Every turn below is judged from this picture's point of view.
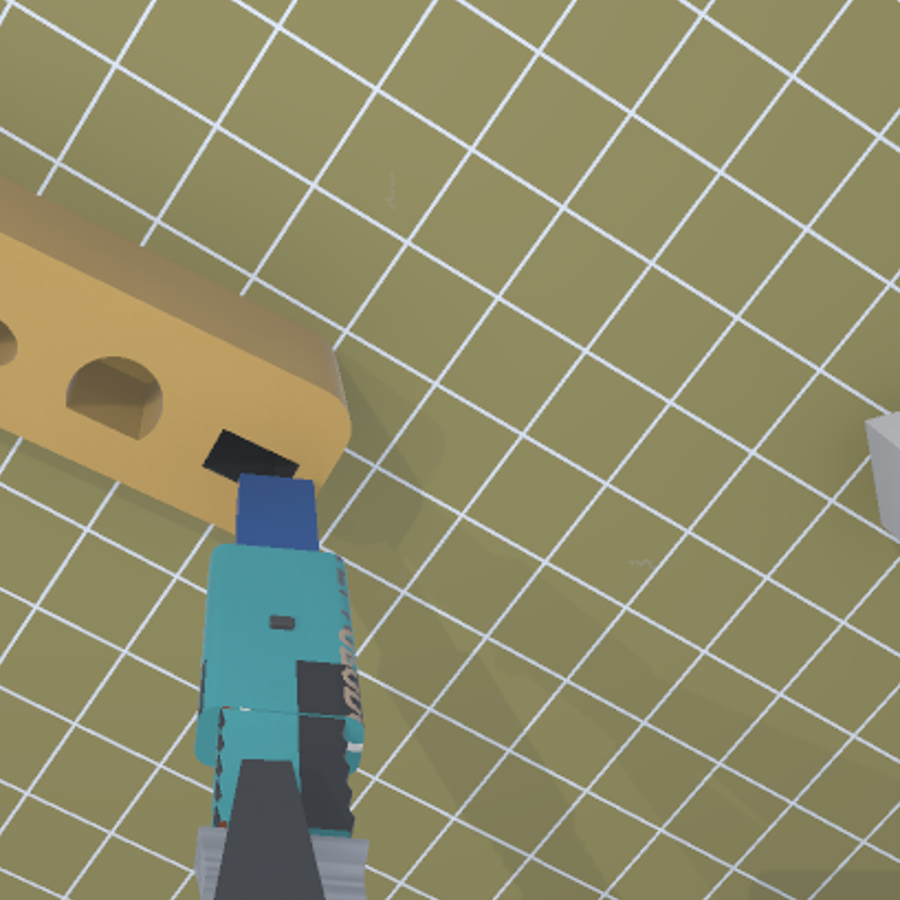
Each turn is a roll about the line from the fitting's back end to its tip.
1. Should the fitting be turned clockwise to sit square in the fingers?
no

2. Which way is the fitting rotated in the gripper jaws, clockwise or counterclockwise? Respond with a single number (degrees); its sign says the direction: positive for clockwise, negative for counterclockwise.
4
